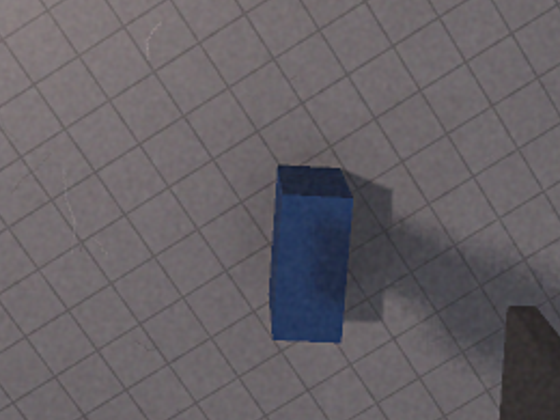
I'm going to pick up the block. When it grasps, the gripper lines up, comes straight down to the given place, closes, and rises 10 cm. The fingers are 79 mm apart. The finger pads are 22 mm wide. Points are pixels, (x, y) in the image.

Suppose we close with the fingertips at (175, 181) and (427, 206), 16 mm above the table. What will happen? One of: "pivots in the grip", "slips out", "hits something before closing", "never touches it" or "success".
success
